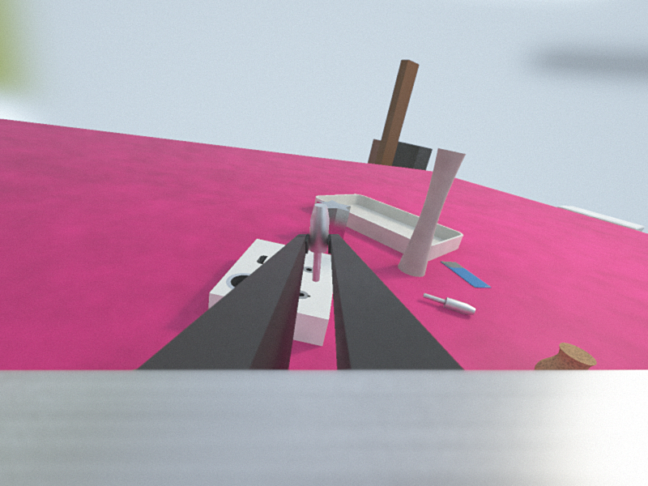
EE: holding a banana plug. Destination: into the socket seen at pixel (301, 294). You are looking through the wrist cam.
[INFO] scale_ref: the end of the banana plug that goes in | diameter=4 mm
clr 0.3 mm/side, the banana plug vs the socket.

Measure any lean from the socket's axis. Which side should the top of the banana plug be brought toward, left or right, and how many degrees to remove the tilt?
Right, 7°

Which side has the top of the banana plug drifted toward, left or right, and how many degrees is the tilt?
Left, 7°

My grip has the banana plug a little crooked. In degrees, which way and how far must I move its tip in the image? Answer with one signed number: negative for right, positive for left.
7°

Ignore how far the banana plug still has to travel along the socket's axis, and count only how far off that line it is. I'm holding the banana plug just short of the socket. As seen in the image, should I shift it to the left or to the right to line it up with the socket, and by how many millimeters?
To the left, 7 mm

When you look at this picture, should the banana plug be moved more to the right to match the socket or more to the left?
left

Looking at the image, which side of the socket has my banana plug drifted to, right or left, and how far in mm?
Right, 7 mm

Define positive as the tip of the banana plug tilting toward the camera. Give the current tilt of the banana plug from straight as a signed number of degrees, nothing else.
-3

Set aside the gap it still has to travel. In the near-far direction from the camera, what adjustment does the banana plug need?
Move it farther from the camera.

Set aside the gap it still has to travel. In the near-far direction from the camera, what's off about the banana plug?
It's too near the camera.

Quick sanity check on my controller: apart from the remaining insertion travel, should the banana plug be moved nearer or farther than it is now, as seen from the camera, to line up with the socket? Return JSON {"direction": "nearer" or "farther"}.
{"direction": "farther"}
